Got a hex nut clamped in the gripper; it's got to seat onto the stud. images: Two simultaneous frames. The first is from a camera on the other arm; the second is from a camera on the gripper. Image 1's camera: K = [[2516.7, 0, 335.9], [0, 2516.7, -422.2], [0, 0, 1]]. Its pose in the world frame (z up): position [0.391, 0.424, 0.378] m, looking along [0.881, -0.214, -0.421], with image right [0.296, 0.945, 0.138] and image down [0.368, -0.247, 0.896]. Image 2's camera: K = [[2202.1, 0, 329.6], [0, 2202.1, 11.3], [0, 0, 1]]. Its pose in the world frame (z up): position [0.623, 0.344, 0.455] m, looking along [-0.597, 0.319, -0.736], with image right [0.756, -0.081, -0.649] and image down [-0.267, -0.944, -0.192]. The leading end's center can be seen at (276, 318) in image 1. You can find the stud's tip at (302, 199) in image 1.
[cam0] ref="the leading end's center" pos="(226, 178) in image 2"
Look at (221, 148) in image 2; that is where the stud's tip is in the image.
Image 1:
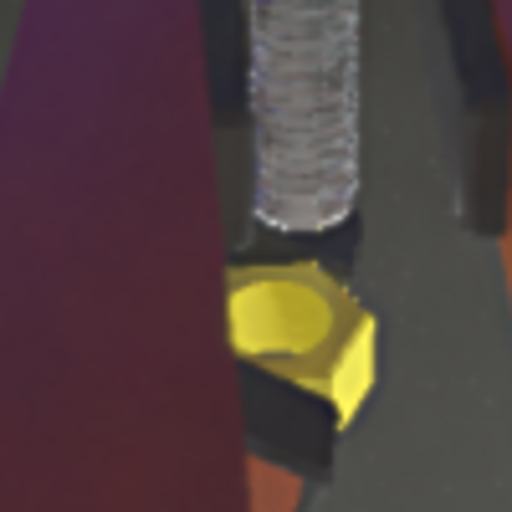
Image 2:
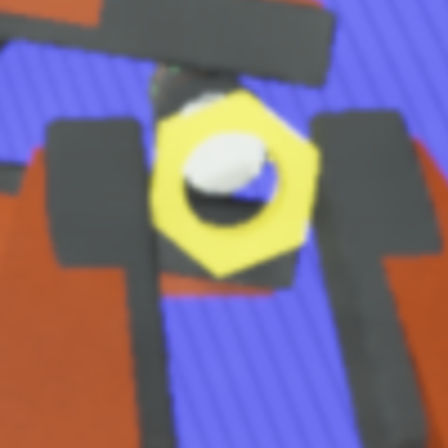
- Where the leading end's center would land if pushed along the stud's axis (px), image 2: (222, 169)
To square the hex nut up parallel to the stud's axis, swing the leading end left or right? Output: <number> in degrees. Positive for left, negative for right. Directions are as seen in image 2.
-3
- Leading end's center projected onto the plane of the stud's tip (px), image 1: (277, 197)
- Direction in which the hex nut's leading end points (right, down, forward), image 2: [-0.13, 0.00, 0.99]
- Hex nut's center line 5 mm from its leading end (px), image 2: (233, 185)
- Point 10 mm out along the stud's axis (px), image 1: (301, 346)
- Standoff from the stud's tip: 8.2 mm
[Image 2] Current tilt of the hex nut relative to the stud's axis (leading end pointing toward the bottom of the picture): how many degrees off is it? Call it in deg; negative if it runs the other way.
0
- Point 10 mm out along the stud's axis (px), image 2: (226, 157)
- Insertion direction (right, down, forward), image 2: [-0.08, 0.00, 1.00]
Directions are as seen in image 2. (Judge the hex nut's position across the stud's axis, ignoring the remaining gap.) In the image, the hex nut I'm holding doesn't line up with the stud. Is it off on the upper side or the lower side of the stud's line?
lower
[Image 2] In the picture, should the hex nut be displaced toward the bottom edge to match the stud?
No
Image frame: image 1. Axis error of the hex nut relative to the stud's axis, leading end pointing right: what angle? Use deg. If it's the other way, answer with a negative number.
0
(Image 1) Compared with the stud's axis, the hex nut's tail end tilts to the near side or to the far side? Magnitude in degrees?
3° to the far side
